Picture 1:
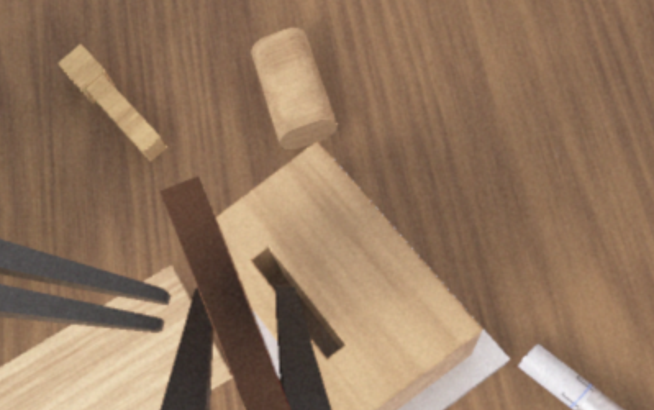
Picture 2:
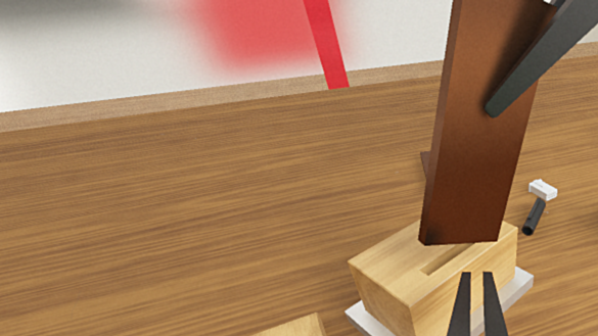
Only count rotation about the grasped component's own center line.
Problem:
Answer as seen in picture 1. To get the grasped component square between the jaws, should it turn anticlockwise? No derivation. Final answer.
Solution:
no
